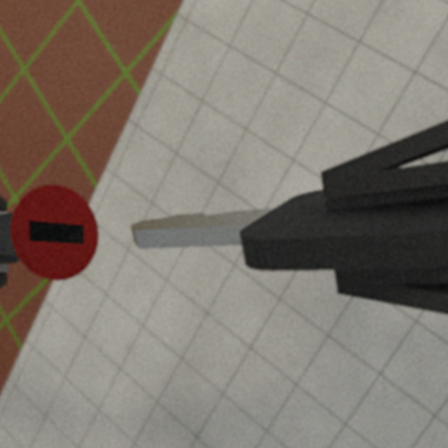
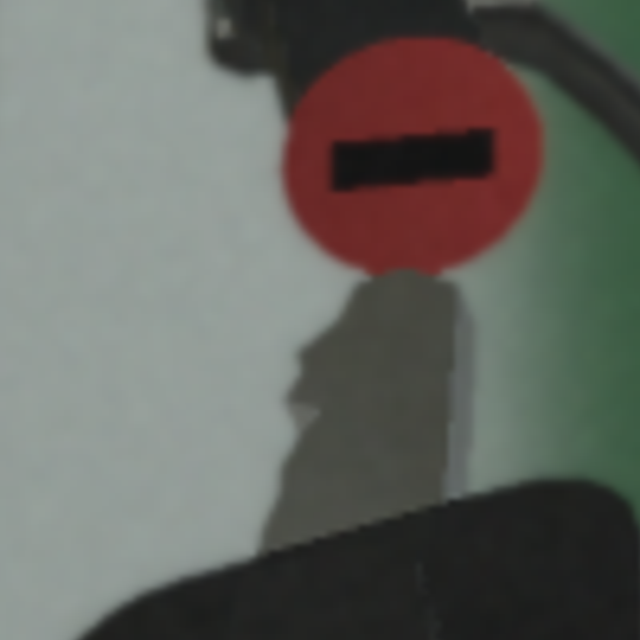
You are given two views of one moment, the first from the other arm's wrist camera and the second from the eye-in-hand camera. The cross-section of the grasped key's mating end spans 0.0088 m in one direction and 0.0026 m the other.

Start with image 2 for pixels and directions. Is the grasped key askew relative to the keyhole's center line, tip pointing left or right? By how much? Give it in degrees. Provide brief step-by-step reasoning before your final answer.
Tip at [388, 296]
10 mm back along its center line: [375, 412]
If it were straight, that would be at [424, 408]
The difference has a component of 47.7 px left
At about 21.52 px/mm, that's 47.7 / 21.52 = 2.2 mm
Its tail end leans asin(2.2 / 10) = 13° that way, so its tip points right
Answer: 13° right
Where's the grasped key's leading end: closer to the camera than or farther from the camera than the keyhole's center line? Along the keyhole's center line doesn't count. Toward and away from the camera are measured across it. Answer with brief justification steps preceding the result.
Image 2: tip at [388, 296], keyhole at [413, 159]
Image 1: tip at [137, 231], keyhole at [57, 232]
Let g be the gap along the axis, d the offset away from image 2's camera, and s the offset to the right in image 2
s ≈ -3.6 mm
In image 2 it looks 5.9 mm out along the axis: 0.5 g + 0.87 d + 0.02 s = 5.9
In image 1 it looks 10.7 mm out along the axis: 0.54 g - 0.12 d - 0.83 s = 10.7
Solving: g = 14.0 mm, d = -1.2 mm
Answer: Closer
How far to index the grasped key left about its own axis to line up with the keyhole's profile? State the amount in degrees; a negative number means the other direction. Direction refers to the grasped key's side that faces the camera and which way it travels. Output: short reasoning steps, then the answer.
Across its tip, its midline runs from [363, 304] to [412, 289]
Matched to the keyhole, that would run from [361, 296] to [414, 297]
So it's rolled about 20° left
Answer: -20
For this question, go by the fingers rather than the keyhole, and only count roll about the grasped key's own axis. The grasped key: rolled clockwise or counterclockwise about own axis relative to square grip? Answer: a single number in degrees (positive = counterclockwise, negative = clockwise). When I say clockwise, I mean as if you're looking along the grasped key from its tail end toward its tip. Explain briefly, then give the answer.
Across its tip, its midline runs from [363, 304] to [412, 289]
Square in the fingers, that would run from [362, 300] to [414, 292]
So it's rolled about 8° counterclockwise
Answer: 8
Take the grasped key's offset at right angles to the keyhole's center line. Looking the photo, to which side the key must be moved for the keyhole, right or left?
Right
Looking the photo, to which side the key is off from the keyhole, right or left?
Left
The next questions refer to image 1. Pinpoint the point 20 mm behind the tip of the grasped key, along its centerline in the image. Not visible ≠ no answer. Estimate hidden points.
[262, 225]
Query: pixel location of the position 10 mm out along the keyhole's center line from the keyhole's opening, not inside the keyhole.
[97, 229]
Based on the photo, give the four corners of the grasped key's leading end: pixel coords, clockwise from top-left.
[130, 225], [140, 220], [144, 237], [134, 243]
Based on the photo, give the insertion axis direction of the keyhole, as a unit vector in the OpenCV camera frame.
[-0.82, 0.00, 0.58]
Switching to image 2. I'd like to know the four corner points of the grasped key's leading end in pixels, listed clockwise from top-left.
[354, 282], [403, 267], [422, 310], [373, 325]
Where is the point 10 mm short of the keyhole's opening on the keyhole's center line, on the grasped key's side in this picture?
[447, 251]
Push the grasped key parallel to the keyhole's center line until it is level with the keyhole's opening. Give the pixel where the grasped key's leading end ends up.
[344, 162]
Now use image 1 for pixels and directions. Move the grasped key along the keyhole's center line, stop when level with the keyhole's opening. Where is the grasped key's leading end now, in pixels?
[79, 235]
